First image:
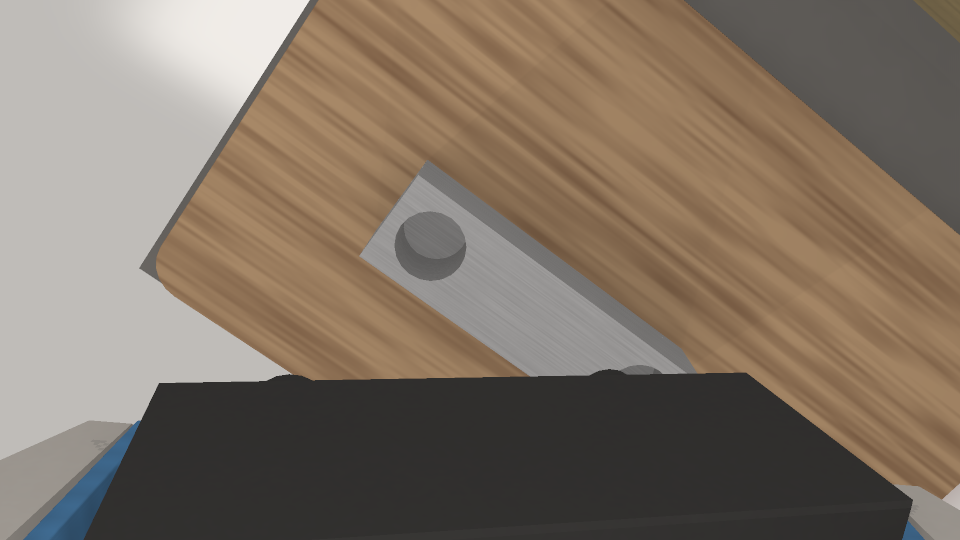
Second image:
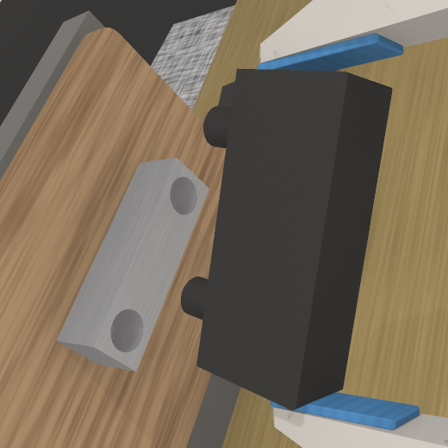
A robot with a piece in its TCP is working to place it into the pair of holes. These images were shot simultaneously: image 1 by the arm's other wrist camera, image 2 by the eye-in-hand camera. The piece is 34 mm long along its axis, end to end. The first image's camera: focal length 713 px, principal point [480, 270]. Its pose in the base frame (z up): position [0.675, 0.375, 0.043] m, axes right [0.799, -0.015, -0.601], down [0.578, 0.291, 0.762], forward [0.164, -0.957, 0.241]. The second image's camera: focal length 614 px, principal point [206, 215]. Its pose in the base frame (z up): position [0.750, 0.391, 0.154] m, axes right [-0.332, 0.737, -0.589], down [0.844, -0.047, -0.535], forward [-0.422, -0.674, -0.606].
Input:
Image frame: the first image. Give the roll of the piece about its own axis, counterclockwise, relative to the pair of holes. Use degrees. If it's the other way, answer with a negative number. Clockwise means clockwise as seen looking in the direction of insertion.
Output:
32

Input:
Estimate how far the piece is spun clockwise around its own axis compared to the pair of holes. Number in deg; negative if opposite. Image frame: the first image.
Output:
-32

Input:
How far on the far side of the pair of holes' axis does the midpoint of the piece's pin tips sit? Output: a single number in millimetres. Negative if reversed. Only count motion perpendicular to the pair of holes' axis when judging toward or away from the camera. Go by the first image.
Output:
2.2

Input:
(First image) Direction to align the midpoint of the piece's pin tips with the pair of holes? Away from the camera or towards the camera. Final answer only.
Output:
Towards

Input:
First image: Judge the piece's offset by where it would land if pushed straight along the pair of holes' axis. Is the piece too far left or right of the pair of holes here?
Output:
left

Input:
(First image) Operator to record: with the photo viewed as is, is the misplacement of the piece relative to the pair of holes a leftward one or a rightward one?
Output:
Leftward

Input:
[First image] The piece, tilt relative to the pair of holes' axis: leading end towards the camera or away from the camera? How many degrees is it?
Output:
Towards, 1°

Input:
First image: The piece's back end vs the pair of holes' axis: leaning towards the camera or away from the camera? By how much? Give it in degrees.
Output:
Away, 1°

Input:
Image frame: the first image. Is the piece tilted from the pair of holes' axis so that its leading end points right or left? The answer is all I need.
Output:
Left

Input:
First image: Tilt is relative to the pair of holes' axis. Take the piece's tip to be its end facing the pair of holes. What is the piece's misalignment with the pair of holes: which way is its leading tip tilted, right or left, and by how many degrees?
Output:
Left, 13 degrees
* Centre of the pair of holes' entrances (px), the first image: [537, 323]
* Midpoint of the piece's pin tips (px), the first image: [453, 403]
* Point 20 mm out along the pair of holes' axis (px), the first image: [548, 388]
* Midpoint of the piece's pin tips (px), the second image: [203, 211]
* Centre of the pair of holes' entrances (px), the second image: [157, 259]
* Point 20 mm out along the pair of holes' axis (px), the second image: [220, 259]
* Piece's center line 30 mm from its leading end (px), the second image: [325, 240]
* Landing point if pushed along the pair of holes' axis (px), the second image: [145, 215]
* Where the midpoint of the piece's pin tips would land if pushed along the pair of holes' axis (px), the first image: [460, 340]
